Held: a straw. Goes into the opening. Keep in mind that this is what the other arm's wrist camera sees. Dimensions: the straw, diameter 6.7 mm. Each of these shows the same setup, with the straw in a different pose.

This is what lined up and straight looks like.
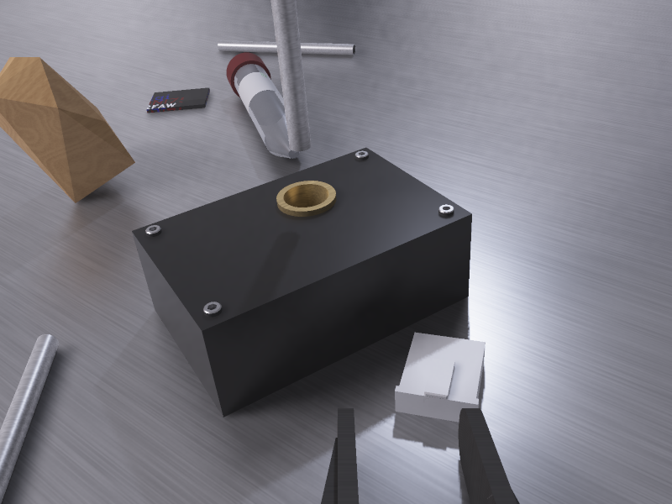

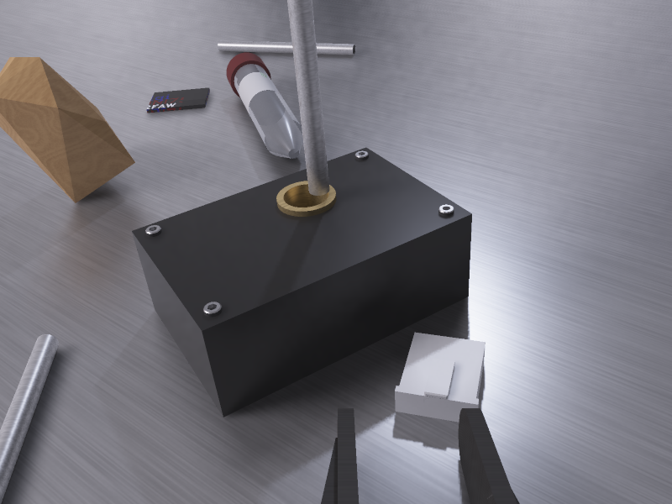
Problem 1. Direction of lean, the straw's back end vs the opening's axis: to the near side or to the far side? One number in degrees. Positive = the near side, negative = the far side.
0
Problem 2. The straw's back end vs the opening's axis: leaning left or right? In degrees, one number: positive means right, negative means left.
0
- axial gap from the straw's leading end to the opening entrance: 1 mm

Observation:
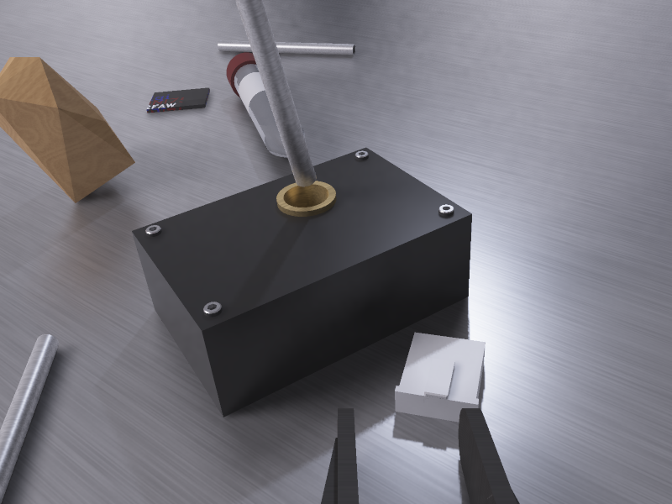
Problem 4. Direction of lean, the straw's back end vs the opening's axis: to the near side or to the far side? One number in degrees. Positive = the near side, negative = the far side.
9
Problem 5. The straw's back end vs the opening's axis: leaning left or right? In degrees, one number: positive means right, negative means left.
-9
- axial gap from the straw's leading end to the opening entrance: 6 mm

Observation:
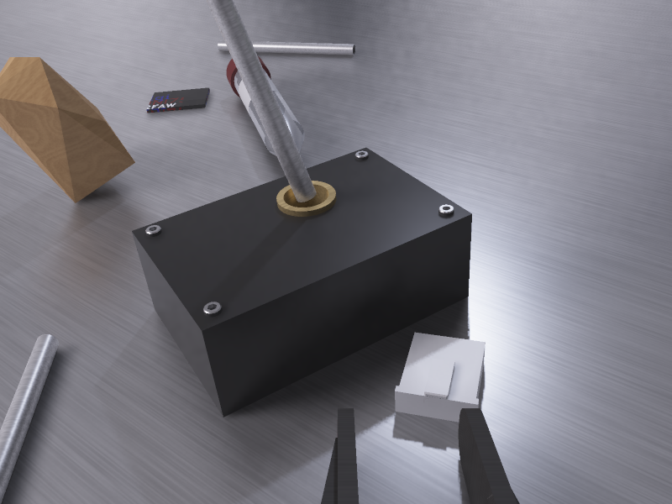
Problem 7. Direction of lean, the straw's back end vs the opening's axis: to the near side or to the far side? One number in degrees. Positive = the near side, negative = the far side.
-3
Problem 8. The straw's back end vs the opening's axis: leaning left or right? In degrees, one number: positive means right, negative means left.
-15
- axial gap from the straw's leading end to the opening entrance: 1 mm

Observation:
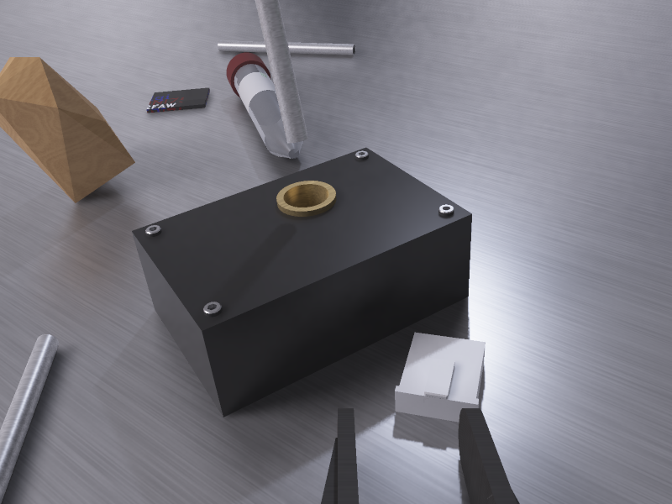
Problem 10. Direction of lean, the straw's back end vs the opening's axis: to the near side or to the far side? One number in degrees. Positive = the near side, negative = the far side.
-15
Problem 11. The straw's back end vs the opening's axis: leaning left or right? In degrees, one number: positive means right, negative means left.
-6
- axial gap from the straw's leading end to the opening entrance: 18 mm

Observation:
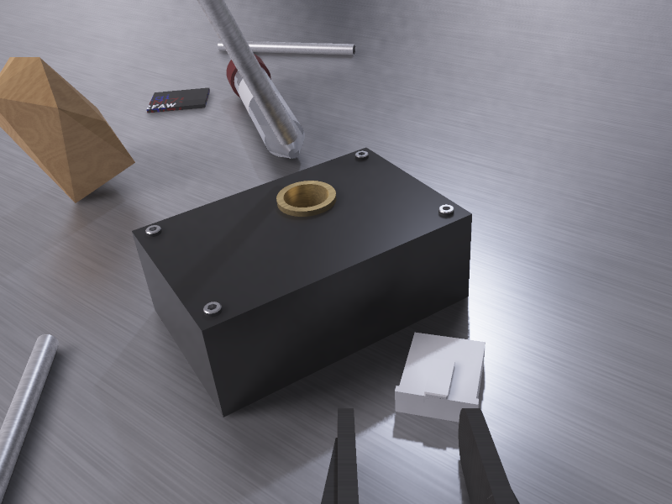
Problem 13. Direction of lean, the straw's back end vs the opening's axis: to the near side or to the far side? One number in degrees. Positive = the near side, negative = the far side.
11
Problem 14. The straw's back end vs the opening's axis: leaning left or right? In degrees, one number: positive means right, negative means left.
-19
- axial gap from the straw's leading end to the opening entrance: 11 mm

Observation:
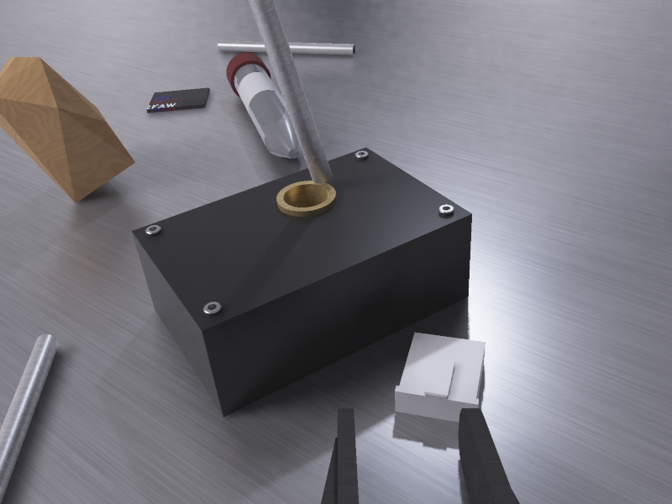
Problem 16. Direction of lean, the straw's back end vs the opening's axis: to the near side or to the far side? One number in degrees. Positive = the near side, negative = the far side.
2
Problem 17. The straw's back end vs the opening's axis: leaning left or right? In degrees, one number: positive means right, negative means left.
-12
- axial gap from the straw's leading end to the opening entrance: 2 mm

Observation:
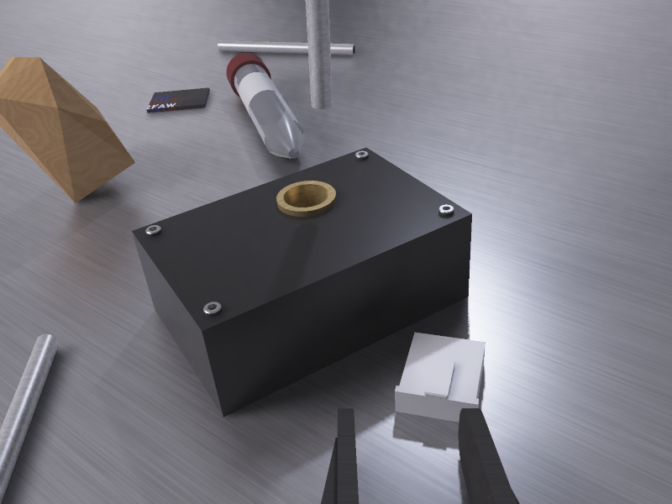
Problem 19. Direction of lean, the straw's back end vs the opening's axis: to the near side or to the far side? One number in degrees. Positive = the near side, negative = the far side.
-1
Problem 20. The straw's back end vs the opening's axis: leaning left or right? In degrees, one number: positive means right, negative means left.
3
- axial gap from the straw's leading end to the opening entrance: 25 mm
